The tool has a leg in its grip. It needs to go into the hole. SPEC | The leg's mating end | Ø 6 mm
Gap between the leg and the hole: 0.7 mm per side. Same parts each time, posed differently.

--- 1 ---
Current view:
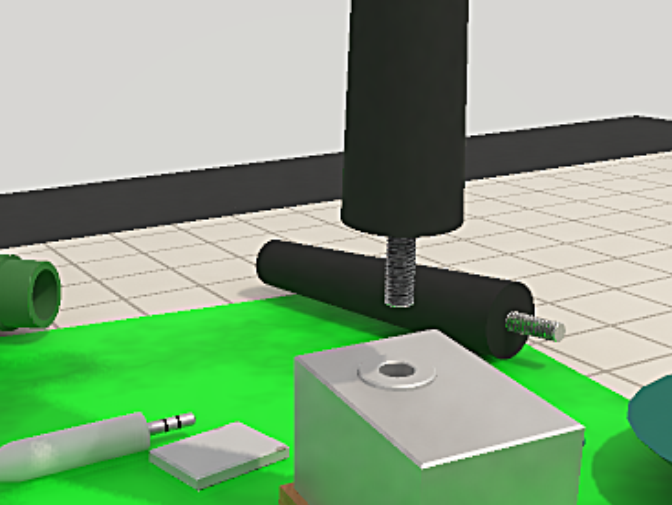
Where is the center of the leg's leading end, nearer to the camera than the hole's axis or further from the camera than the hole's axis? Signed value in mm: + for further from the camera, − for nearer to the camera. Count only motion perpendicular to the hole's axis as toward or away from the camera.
0.0

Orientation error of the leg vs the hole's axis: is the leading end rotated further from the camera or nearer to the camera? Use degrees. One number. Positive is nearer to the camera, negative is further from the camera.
0

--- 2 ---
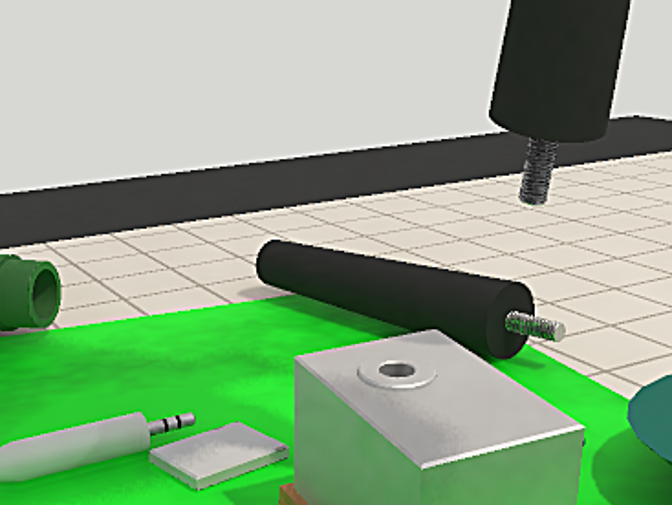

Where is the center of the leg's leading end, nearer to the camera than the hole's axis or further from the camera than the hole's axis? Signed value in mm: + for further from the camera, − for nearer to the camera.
22.1

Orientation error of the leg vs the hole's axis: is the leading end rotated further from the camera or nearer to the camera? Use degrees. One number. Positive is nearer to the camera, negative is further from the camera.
-7

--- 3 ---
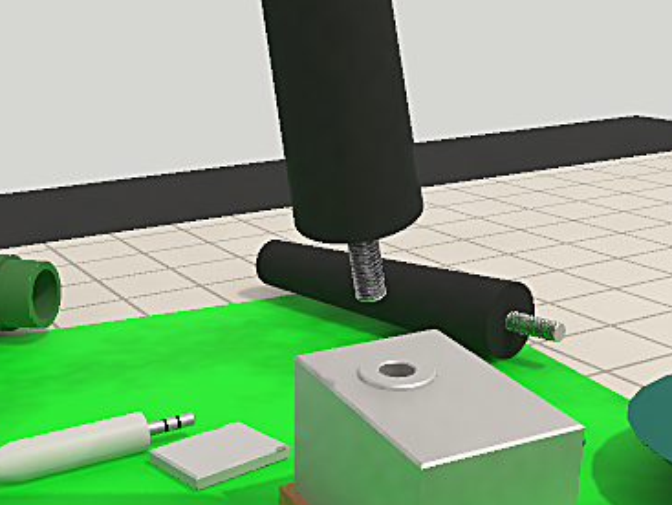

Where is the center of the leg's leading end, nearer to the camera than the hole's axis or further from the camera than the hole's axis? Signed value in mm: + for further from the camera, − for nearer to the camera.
-9.2

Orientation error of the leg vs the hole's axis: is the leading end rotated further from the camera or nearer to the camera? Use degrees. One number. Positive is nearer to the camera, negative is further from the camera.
-10
